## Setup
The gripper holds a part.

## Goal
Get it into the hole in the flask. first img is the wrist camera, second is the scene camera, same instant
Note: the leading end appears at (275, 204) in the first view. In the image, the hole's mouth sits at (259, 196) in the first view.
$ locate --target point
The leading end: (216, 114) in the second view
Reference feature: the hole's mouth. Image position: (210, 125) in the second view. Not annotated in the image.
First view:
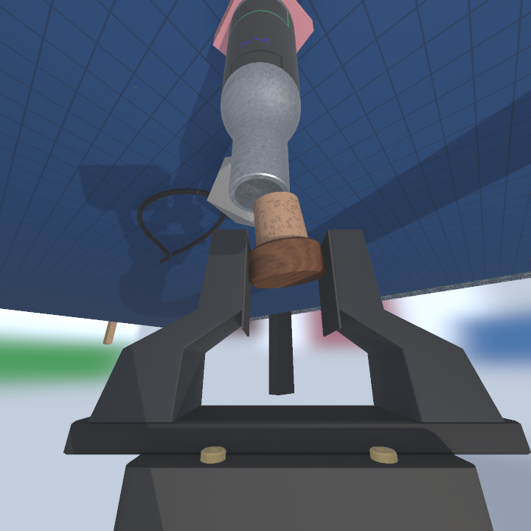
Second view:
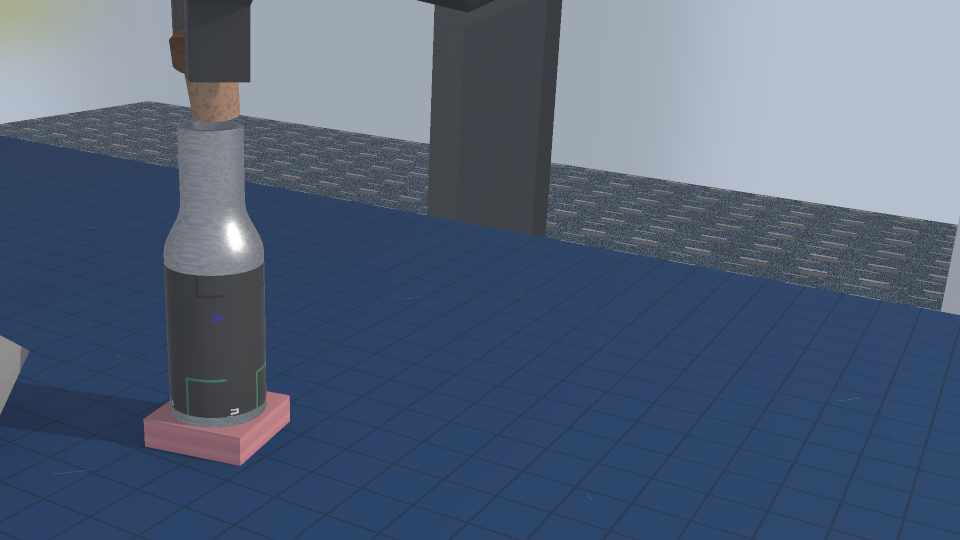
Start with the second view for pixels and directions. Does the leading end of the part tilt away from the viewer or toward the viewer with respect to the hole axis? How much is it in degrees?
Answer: 9° away
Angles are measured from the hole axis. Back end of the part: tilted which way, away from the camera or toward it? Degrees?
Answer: Toward the camera, 9°
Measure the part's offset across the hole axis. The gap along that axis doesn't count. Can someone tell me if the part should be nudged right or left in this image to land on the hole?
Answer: It should be nudged left.
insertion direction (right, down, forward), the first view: [0.00, -0.91, 0.41]
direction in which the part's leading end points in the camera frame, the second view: [0.01, 0.88, 0.47]
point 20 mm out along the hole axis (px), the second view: (208, 68)
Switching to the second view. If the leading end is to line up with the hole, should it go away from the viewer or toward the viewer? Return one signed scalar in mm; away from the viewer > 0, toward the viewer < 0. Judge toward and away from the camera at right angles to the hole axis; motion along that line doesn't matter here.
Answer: 5.8
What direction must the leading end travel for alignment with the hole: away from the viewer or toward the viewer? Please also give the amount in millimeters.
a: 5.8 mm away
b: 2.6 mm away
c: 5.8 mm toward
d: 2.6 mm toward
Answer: a
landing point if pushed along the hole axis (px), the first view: (275, 193)
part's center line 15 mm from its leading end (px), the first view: (282, 243)
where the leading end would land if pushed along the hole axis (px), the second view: (216, 128)
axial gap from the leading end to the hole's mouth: 4.9 mm
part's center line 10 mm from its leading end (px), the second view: (213, 86)
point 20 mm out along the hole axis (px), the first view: (258, 243)
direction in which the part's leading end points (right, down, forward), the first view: [-0.14, -0.95, 0.29]
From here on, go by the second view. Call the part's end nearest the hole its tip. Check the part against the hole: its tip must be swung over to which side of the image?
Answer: Left
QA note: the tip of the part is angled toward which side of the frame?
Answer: Right
